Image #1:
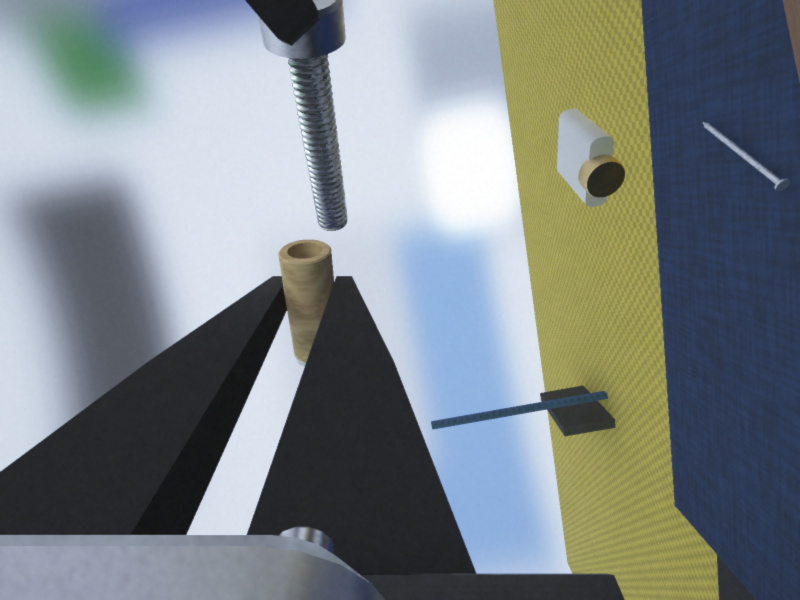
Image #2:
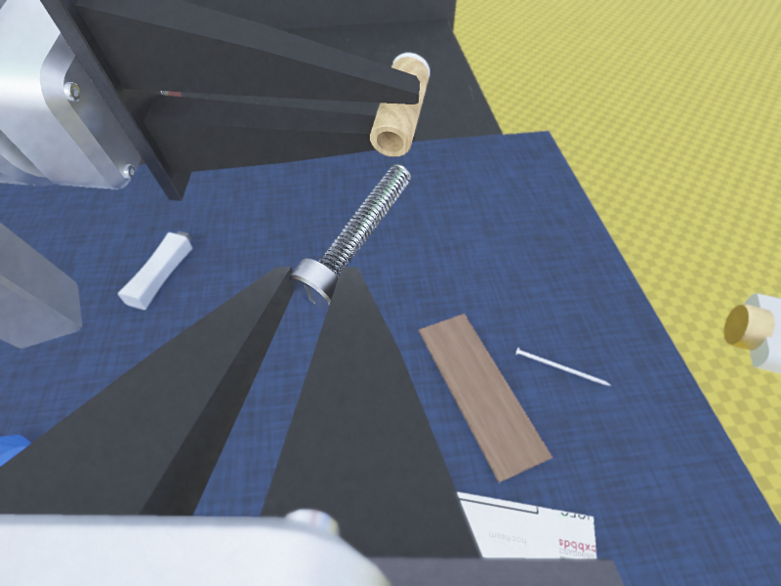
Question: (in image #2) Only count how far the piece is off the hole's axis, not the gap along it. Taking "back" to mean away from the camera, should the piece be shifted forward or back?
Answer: forward
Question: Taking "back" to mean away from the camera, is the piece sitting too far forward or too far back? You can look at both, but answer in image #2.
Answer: too far back
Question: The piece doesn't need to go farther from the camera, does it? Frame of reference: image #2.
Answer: No, it doesn't.
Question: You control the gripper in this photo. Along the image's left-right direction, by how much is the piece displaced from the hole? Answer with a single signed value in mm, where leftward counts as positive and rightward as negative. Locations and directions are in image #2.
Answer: -6.2 mm
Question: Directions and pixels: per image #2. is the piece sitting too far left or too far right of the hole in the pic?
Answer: too far right
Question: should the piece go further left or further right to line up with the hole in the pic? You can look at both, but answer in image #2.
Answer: further left
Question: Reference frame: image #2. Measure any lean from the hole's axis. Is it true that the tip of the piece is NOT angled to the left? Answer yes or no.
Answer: yes
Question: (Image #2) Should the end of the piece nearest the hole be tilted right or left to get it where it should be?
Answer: left
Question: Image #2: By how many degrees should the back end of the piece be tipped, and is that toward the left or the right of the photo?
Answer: 18°, toward the right.
